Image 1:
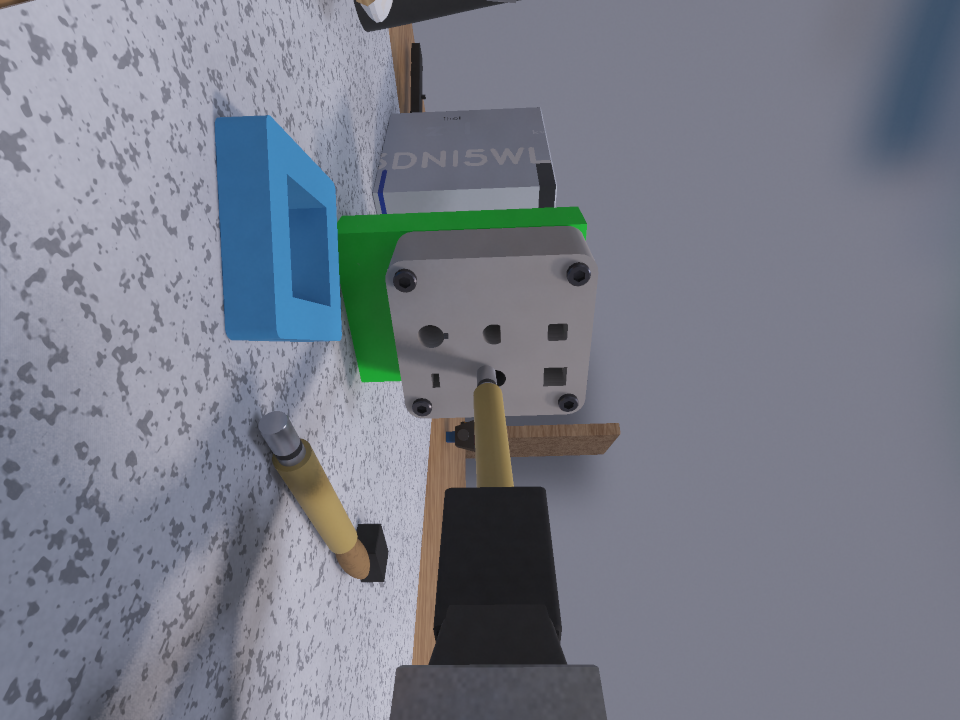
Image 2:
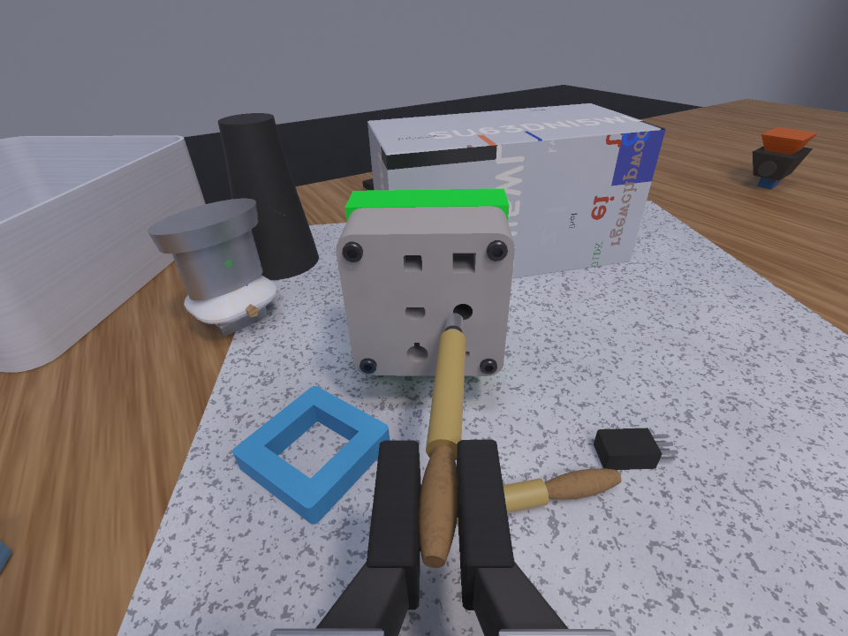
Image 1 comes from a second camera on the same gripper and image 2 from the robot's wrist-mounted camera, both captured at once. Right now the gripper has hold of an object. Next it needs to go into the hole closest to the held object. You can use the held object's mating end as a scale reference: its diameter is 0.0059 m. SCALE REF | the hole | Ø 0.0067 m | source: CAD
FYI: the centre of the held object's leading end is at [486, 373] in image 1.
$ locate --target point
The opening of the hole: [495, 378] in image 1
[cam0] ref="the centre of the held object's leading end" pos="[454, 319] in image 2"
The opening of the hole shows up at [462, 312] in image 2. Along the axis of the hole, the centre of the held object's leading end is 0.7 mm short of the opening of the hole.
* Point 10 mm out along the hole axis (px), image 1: [496, 398]
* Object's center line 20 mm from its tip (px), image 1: [489, 412]
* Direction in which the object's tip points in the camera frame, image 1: [-0.03, -0.52, 0.85]
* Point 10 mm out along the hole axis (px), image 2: [463, 329]
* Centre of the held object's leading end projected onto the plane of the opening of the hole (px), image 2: [454, 318]
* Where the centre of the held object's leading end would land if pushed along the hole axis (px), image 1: [485, 371]

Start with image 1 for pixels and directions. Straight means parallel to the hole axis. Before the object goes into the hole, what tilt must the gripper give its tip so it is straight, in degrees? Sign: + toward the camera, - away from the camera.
+3.6°

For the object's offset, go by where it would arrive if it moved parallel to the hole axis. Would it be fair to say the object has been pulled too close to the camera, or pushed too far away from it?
pulled

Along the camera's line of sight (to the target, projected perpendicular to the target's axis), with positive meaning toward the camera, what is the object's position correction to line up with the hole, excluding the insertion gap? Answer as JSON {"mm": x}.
{"mm": -2.8}

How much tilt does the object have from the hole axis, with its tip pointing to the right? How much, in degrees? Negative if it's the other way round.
-1.9

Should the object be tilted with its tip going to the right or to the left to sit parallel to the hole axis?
Right
